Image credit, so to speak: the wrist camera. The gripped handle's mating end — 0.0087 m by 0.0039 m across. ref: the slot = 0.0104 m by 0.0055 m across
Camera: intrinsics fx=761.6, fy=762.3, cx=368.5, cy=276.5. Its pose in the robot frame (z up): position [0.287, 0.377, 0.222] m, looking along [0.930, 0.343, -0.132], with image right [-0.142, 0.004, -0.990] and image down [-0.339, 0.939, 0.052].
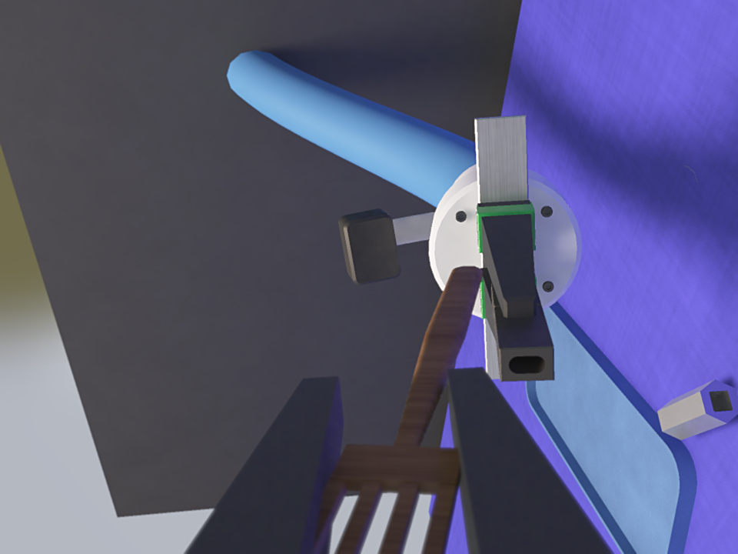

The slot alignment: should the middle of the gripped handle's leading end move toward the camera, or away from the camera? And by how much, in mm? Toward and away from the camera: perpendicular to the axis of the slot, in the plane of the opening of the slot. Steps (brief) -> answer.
Leading end at (468, 269), slot at (526, 364)
Gap along the axis ≈ 0.4 mm
Pushed straight in, it lands at (468, 269)
Its miss has a component of 101.5 px toward the camera
Scale that way ≈ 3.33 px/mm
Offset = 101.5 / 3.33 = 30.5 mm
=> Away, 30.5 mm

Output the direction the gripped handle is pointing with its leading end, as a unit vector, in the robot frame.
[0.93, 0.05, -0.36]

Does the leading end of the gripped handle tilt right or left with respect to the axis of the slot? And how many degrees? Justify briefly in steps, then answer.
Leading end at (468, 269)
50 mm back along its center line: (445, 335)
If it were straight, that would be at (469, 335)
The difference has a component of 24.1 px left
At about 4.64 px/mm, that's 24.1 / 4.64 = 5.2 mm
Its back end leans asin(5.2 / 50) = 6° that way, so its leading end points right
=> Right, 6°

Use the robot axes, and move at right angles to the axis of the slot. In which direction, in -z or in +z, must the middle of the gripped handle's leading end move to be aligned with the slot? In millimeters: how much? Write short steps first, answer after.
Move right ≈ 12.9 mm, along [-0.25, -0.17, -0.95]
Move away from the camera ≈ 30.4 mm, along [-0.09, 0.98, -0.15]
z: 12.9 × -0.95 + 30.4 × -0.15 = -16.8 mm
=> -z, 16.8 mm

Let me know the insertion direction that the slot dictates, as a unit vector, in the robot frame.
[0.97, 0.05, -0.26]

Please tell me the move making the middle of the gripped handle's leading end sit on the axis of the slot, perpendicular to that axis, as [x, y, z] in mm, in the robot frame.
[-5.9, 27.8, -16.8]

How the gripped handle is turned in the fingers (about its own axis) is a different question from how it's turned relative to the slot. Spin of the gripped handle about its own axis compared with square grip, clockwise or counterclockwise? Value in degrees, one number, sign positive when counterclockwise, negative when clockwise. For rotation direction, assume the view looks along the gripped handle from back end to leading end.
0

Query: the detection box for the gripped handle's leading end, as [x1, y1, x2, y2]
[458, 265, 477, 273]

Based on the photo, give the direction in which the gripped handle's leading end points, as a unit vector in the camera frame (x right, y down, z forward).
[0.22, -0.29, 0.93]

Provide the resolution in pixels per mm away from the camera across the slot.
3.2

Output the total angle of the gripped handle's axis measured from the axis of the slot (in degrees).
6°
